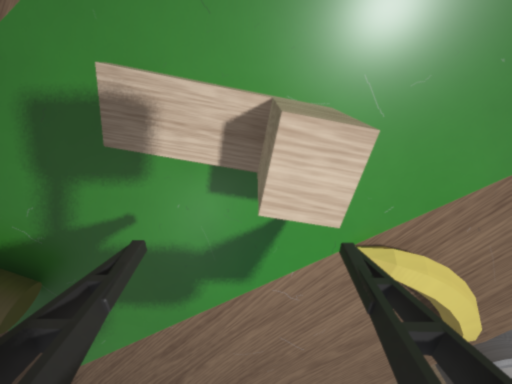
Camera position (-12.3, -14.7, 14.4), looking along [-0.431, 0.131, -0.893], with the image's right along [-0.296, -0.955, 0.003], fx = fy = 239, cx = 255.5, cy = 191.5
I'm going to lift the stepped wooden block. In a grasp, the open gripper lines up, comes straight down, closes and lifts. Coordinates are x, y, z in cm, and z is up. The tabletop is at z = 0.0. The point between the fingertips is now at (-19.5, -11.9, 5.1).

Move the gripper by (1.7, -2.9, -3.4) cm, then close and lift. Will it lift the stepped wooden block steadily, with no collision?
Yes.

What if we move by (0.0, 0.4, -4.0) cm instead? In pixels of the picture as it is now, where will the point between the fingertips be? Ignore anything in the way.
(241, 207)

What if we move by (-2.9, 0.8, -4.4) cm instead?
(249, 239)

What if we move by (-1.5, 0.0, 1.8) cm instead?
(252, 298)
